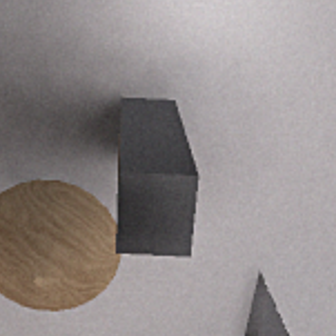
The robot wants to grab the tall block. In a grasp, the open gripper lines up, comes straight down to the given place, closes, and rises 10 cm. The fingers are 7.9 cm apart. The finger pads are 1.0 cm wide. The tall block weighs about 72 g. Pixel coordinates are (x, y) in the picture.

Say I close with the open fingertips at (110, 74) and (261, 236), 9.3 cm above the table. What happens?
A finger catches its edge, and pushes it aside.
